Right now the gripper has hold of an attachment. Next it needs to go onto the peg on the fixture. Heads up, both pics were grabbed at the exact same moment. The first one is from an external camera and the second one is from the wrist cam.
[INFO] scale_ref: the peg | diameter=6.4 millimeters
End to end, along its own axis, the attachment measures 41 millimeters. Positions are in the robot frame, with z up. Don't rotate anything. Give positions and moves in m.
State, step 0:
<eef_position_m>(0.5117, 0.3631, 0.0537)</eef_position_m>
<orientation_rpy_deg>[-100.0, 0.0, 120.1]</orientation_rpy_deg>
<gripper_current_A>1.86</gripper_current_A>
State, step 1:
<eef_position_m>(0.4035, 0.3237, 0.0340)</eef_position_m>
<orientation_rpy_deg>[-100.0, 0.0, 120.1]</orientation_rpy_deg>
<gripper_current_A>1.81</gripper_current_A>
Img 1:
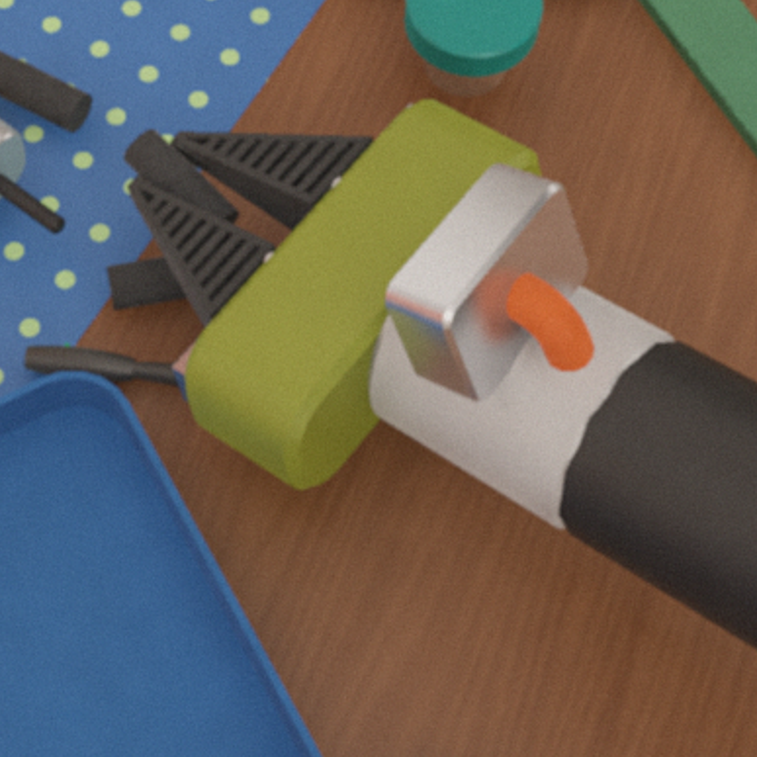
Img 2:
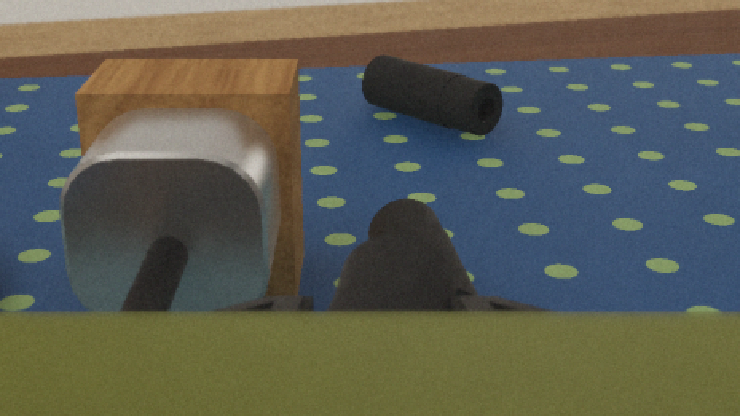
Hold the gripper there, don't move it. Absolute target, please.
(0.4035, 0.3237, 0.0340)
